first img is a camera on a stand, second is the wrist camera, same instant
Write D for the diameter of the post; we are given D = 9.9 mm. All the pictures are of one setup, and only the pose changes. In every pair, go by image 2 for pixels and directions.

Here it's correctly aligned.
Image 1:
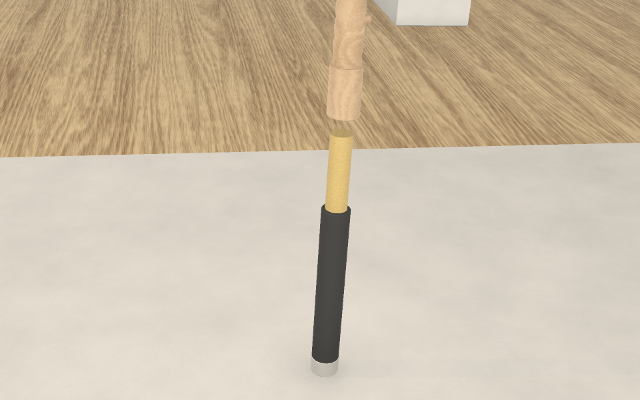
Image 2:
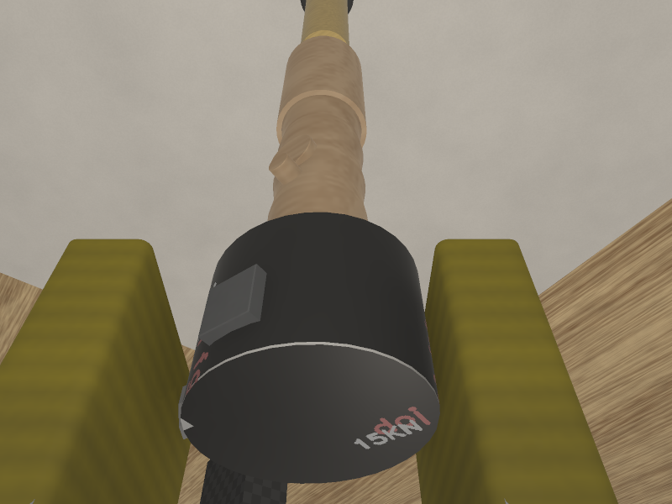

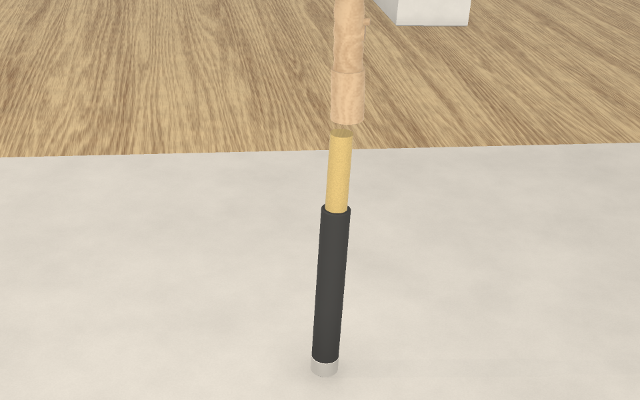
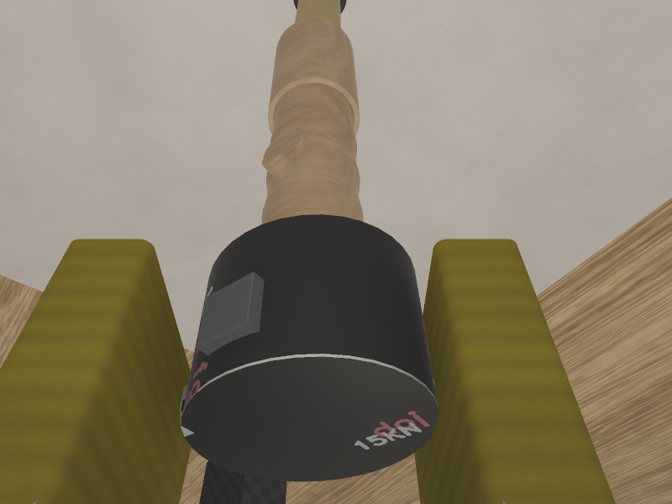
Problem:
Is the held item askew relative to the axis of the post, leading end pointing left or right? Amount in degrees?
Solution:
left, 1.6°
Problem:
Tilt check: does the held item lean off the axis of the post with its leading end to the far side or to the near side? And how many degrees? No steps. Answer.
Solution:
near side, 2.9°
